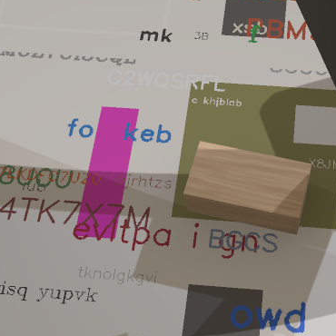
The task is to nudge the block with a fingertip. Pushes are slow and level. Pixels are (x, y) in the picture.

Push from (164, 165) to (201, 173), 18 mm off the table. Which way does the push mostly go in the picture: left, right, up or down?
right

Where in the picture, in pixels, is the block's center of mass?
(248, 187)

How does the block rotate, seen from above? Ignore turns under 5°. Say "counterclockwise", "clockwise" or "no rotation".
no rotation
